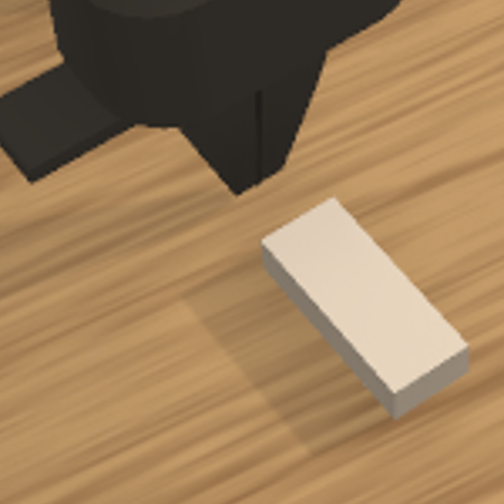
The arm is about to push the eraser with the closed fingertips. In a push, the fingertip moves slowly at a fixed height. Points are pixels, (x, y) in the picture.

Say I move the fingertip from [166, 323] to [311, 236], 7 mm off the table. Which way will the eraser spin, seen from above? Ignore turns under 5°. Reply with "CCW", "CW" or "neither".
CW
